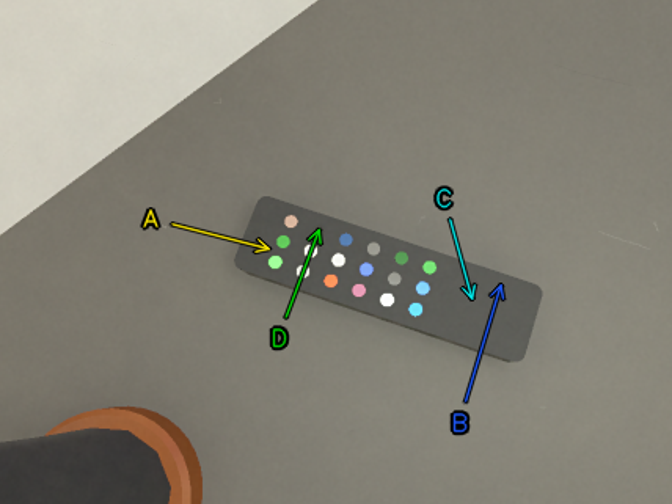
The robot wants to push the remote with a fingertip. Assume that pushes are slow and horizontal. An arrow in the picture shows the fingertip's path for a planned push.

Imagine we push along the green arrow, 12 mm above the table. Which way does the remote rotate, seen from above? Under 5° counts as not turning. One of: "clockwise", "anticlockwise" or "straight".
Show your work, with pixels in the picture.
The push goes from (286, 317) to (319, 229).
In the picture, it goes mostly up.
The center of mass is at (387, 279).
The push's line passes left of the center of mass.
Pushing up, left of the center of mass, turns it clockwise.
Answer: clockwise
